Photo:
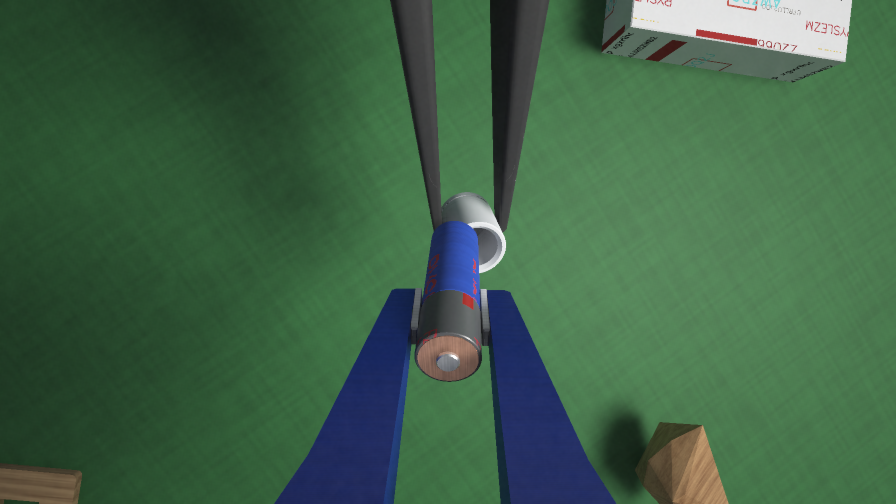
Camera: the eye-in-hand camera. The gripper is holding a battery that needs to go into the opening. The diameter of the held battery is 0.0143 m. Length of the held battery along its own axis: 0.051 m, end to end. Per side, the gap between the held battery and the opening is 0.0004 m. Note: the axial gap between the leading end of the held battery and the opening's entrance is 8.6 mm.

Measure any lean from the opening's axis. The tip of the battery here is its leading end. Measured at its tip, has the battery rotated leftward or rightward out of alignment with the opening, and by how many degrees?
Rightward, 9.0°
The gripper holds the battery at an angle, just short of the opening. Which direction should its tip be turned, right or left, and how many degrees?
Left, 9.0 degrees
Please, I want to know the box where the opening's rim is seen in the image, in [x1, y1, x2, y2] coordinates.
[454, 229, 498, 268]
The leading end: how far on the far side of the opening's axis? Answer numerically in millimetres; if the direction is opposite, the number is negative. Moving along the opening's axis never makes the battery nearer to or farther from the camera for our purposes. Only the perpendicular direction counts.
-11
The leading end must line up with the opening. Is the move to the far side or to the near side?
far side
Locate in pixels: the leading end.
(454, 240)
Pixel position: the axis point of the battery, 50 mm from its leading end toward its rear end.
(448, 359)
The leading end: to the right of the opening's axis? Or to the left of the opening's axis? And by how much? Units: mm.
left, 6 mm
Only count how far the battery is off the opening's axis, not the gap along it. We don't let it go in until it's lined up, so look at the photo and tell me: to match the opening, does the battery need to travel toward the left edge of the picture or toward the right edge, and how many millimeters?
Toward the right edge, 6 mm
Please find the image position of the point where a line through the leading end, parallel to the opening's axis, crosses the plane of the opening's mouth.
(451, 227)
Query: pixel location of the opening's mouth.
(476, 249)
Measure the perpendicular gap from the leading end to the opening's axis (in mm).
12 mm
